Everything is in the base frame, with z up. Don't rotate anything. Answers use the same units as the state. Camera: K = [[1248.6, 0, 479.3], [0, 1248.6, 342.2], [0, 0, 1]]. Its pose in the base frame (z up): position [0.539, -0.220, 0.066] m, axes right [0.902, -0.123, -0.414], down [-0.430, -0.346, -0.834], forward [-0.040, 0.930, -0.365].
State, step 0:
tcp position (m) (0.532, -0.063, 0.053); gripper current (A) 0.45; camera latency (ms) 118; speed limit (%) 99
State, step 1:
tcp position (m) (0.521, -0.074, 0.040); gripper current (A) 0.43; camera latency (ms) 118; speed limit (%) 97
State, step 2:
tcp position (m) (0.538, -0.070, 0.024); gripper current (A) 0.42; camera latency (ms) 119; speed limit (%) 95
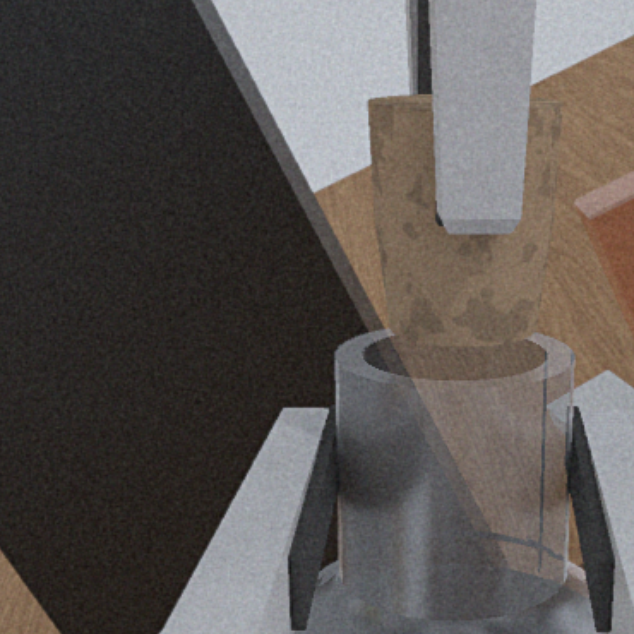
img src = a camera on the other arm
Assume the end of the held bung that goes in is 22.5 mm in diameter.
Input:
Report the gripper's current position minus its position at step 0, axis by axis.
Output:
(0.006, -0.007, -0.029)

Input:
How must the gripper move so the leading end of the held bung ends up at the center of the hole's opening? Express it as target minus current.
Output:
(-0.002, -0.002, -0.002)
